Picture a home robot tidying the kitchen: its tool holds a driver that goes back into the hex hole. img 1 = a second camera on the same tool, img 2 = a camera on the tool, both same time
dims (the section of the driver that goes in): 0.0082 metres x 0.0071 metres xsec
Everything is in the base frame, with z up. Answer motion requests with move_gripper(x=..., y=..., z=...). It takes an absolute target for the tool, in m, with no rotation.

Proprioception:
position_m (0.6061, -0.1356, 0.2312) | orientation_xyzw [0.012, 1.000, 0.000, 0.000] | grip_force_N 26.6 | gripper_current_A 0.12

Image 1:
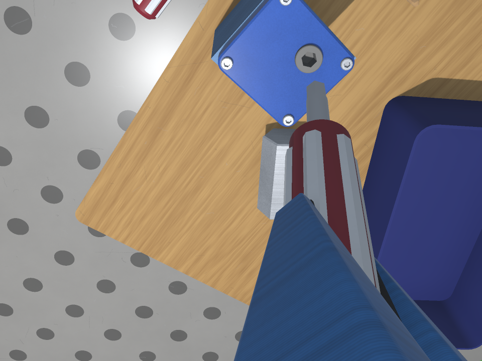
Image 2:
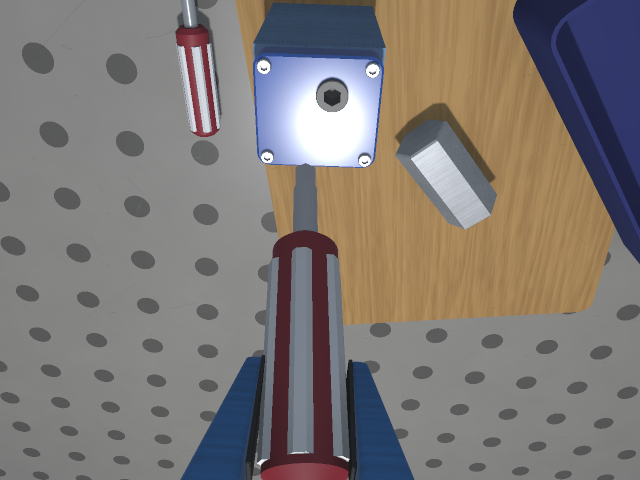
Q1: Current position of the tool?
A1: (0.6061, -0.1356, 0.2312)
